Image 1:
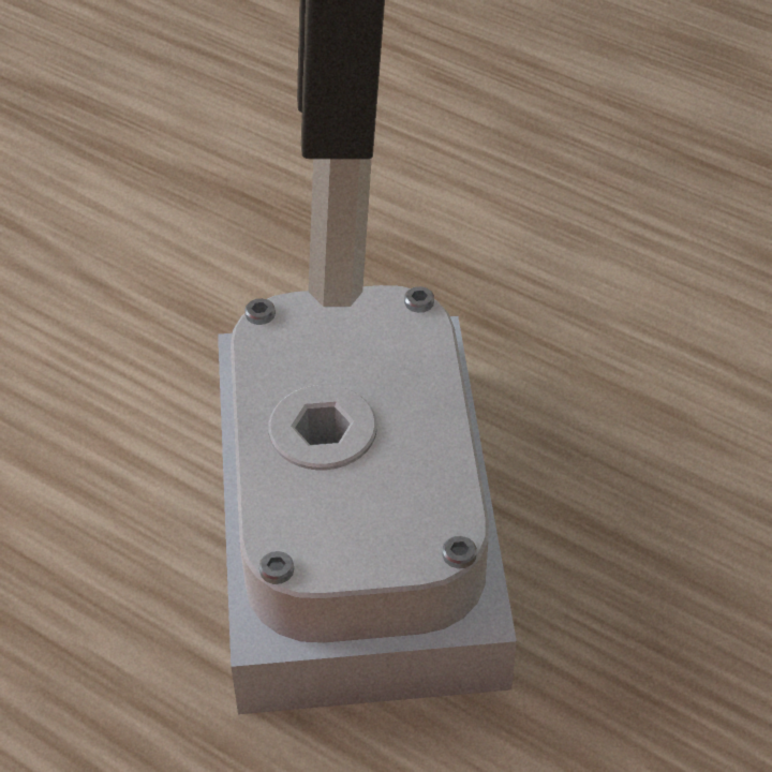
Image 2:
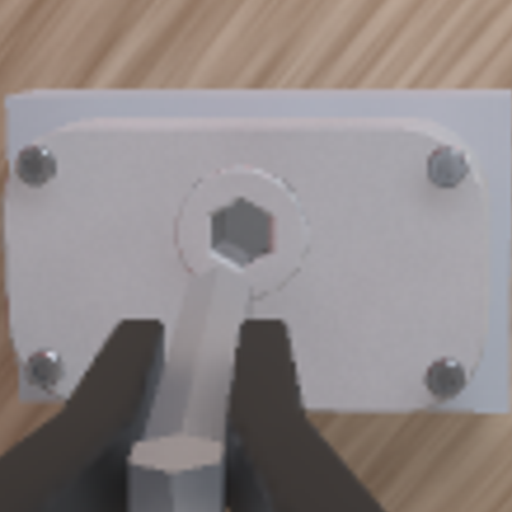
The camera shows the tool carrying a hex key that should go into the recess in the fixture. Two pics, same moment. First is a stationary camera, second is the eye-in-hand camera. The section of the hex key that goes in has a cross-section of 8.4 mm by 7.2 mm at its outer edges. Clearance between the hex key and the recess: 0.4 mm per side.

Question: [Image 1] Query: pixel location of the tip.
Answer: (335, 294)
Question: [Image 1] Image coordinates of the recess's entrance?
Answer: (322, 423)
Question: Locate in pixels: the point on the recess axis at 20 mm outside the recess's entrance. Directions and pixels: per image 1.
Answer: (317, 339)
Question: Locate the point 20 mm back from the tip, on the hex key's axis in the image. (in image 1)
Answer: (341, 184)
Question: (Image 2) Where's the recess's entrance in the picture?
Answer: (240, 234)
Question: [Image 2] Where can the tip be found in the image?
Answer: (220, 298)
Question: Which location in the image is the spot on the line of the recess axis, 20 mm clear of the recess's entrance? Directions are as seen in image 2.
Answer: (211, 260)
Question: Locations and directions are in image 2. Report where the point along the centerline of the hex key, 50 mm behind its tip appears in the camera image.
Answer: (186, 458)
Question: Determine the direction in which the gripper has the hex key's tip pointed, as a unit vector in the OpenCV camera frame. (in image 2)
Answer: [0.00, -0.26, 0.96]
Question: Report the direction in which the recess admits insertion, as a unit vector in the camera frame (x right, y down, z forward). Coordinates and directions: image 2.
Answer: [0.13, -0.18, 0.97]
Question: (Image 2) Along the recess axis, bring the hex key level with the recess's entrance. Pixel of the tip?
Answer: (258, 258)
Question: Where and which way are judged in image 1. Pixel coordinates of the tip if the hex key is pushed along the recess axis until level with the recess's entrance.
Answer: (340, 411)
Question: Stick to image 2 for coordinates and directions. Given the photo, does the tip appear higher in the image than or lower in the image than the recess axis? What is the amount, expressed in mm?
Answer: lower, 3.1 mm
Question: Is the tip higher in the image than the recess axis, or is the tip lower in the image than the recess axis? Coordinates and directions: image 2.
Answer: lower
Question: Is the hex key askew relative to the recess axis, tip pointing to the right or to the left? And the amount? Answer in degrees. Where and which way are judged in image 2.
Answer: left, 7 deg
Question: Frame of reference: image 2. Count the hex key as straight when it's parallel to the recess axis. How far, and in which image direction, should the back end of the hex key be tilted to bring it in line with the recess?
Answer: 7° to the left
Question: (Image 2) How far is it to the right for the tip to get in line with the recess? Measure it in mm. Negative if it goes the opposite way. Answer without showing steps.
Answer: -2.4
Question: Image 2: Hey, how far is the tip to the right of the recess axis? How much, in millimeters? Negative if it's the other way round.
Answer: 2.4
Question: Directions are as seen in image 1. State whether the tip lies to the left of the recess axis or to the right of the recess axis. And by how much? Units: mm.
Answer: right, 3.0 mm
